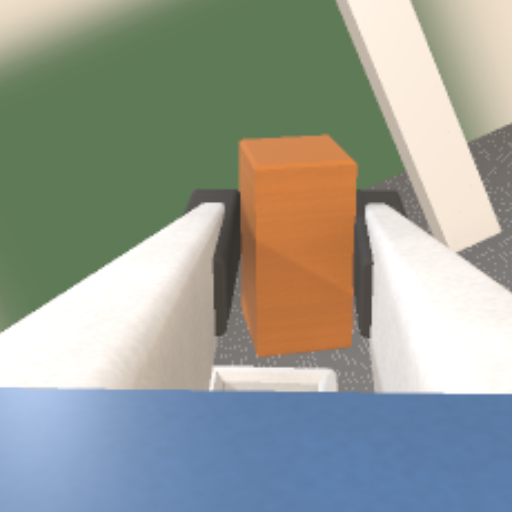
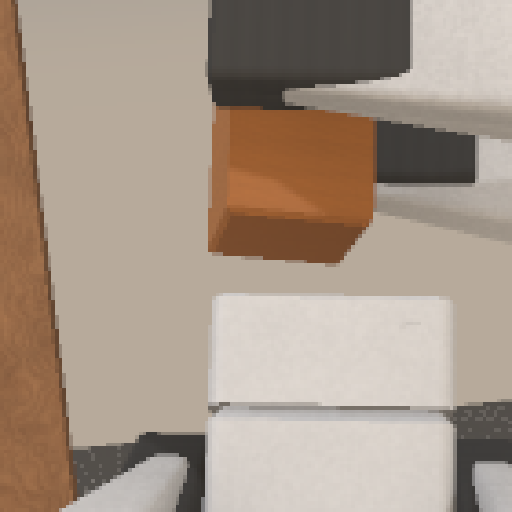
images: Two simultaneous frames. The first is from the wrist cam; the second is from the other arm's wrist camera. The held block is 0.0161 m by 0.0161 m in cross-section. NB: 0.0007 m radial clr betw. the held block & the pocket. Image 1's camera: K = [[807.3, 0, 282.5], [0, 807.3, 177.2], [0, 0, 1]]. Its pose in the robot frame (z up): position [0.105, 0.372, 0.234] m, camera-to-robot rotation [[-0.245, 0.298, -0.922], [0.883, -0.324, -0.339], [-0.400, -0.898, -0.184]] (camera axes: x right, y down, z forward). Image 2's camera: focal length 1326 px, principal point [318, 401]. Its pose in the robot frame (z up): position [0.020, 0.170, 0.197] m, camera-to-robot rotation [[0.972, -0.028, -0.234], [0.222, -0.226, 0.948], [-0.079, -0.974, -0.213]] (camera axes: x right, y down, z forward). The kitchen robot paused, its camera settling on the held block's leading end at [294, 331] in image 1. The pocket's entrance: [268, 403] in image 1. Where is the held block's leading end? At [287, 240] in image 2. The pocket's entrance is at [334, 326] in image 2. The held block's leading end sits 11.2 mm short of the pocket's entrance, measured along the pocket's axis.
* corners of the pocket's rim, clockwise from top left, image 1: [223, 374], [318, 377], [320, 436], [212, 433]
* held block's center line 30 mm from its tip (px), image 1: [295, 168]
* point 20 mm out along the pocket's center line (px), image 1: [270, 299]
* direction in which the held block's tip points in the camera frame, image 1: [0.00, 0.95, 0.31]
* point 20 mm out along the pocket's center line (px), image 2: [337, 154]
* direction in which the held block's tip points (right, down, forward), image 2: [-0.02, 0.98, -0.20]
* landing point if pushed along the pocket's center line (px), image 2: [284, 336]
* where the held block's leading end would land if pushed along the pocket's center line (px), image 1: [293, 386]
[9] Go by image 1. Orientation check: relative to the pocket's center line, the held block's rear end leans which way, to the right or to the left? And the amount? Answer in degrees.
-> left, 1 degree
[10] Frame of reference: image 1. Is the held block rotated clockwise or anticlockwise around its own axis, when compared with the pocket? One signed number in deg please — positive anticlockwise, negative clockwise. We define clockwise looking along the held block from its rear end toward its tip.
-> 13
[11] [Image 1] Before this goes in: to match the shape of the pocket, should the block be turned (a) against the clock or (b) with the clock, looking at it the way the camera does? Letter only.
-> b
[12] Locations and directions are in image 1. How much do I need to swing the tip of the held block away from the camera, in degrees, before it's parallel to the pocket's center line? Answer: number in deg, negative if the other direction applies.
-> 0
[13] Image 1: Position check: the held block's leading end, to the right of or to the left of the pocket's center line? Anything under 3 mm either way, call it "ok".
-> right
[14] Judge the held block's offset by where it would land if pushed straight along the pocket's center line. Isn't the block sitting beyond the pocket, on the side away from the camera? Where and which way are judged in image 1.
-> Yes
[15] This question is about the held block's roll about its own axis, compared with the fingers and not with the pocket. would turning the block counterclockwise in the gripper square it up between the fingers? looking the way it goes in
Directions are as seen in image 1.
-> no
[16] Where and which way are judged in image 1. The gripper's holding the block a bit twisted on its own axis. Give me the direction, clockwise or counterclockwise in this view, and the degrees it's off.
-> Counterclockwise, 13°
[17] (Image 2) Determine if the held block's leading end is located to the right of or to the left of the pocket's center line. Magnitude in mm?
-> left, 5 mm
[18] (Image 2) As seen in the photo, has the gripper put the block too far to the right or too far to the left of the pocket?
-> It has put it too far to the left.
